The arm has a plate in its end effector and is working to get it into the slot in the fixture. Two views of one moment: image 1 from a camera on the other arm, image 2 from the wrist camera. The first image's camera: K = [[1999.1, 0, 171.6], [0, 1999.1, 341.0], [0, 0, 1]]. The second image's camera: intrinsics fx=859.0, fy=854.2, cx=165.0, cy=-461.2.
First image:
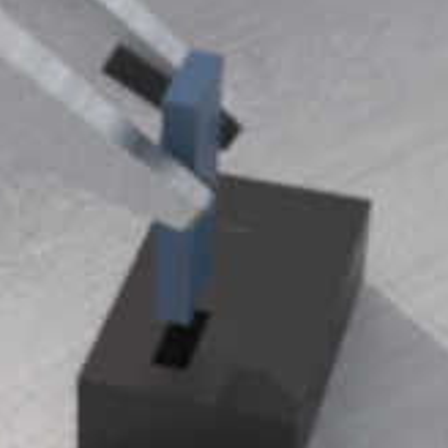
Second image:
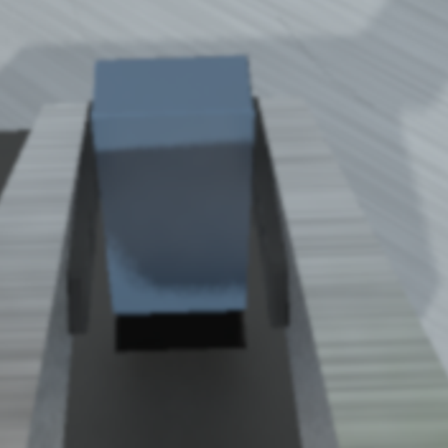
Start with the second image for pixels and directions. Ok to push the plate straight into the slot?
Yes. It's lined up and straight, so push it straight in.
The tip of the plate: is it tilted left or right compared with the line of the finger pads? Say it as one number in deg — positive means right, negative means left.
0
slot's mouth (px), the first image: (181, 337)
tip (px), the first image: (183, 293)
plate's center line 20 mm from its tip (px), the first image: (188, 197)
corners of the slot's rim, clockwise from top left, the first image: (176, 304), (212, 311), (187, 371), (149, 364)
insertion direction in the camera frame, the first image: [-0.03, 0.77, 0.64]
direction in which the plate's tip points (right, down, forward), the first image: [-0.03, 0.77, 0.63]
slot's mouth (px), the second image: (179, 318)
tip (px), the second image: (178, 282)
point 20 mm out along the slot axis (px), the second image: (177, 242)
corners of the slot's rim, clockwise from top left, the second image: (115, 289), (241, 285), (246, 348), (114, 352)
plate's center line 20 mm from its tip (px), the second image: (176, 199)
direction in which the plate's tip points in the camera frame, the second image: [0.02, 0.89, 0.46]
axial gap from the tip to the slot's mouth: 1.0 cm
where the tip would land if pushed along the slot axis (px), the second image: (179, 317)
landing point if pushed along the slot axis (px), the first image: (182, 337)
